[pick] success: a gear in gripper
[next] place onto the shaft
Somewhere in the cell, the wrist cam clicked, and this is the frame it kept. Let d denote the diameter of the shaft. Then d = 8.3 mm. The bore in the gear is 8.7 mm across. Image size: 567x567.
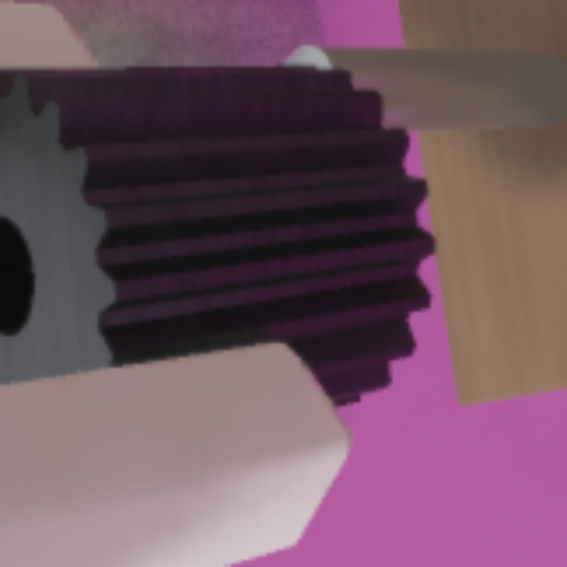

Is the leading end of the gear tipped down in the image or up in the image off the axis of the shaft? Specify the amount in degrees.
up, 1 deg
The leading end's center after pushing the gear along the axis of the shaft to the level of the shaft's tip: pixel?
(342, 233)
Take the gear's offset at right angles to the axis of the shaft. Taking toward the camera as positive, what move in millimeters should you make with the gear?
-6.4 mm
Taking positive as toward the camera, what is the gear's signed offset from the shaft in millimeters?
+6.4 mm
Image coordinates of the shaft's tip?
(292, 90)
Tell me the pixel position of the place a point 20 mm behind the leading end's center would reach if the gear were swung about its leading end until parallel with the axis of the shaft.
(54, 262)
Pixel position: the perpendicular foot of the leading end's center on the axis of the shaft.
(275, 90)
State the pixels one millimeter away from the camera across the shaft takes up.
6.8
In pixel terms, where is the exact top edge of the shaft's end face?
(291, 59)
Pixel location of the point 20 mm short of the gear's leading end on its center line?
(52, 269)
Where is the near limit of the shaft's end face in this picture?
(311, 88)
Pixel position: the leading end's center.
(325, 234)
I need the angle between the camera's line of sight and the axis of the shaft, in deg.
59 deg
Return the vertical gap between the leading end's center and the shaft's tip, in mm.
1.5 mm
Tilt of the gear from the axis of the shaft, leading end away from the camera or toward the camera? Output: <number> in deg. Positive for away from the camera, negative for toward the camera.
-1
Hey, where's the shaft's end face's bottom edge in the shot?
(293, 120)
